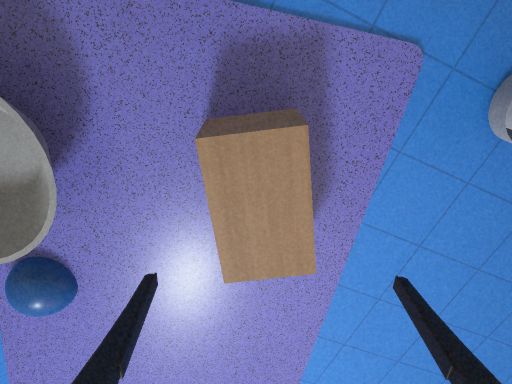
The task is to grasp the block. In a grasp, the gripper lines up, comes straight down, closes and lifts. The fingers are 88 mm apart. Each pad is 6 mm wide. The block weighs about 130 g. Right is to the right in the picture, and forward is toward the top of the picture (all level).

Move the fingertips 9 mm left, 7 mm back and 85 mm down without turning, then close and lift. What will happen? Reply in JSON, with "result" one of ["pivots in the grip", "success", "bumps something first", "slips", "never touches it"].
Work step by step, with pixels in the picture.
Open fingertips: (179, 196) and (323, 198)
Their height above the table: 18 mm
Way in: clear.
The fingers overlap it by 25 mm from their tips.
Width at the pads: 56 mm
Once gripped, the pads press on it about 5° from head-on.
Weight: about 130 g
Center of mass: (260, 195), 3 mm horizontally from the middle of where it's gripped
The pads can hold that.
Answer: {"result": "success"}

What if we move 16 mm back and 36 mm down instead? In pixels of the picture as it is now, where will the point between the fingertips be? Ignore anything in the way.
(270, 258)

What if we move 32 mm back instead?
(274, 342)

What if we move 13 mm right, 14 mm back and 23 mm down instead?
(299, 269)
